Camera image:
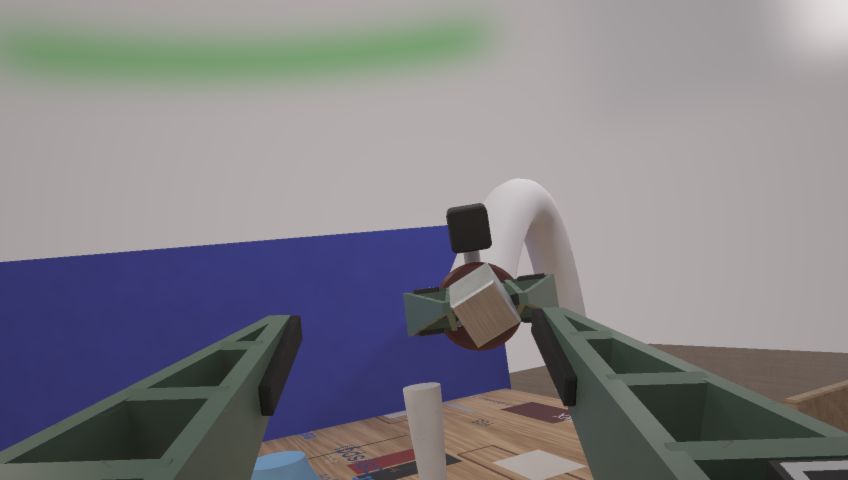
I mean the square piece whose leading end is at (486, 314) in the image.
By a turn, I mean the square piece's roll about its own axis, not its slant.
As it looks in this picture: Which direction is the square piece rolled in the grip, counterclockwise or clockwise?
Counterclockwise
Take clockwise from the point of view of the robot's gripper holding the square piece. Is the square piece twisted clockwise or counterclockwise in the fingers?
Clockwise
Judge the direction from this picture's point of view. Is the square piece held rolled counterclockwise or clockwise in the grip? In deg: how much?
Counterclockwise, 25.7°
